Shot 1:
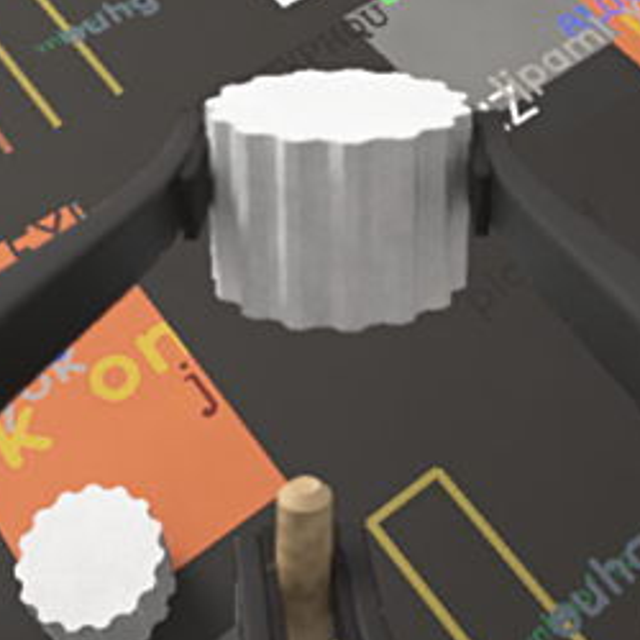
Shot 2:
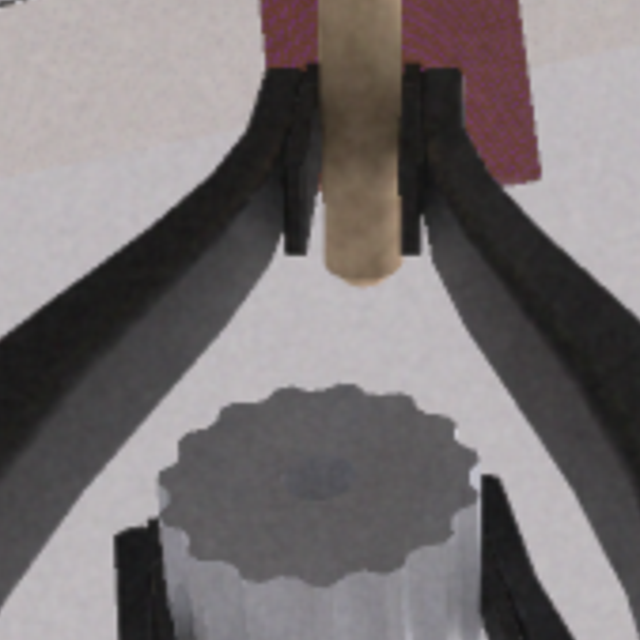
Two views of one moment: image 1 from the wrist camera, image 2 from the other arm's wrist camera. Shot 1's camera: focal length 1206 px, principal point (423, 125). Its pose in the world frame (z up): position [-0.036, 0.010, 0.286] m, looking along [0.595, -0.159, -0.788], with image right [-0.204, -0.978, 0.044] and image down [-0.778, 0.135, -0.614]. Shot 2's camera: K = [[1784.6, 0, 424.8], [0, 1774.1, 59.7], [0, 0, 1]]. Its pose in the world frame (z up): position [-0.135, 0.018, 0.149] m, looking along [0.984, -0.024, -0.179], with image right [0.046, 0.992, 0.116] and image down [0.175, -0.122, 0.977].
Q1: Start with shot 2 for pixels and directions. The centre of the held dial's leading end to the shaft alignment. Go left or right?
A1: Right
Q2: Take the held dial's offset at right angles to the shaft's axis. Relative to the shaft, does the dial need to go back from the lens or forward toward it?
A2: Forward toward the lens, 5.8 mm.
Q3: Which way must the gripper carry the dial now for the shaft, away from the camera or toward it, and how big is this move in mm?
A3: Toward the camera, 5.8 mm.
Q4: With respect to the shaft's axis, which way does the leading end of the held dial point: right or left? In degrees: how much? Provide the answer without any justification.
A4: Left, 1°
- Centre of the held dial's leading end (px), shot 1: (340, 274)
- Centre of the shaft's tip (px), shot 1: (304, 484)
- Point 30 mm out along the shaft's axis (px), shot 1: (307, 263)
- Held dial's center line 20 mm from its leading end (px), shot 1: (339, 119)
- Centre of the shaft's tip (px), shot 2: (363, 276)
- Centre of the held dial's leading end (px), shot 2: (319, 476)
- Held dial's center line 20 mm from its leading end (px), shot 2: (329, 637)
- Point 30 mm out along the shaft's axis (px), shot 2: (368, 549)
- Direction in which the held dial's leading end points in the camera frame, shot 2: [-0.02, -0.91, -0.41]
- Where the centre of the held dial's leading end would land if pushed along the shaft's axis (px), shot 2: (312, 244)
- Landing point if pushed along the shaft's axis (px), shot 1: (336, 457)
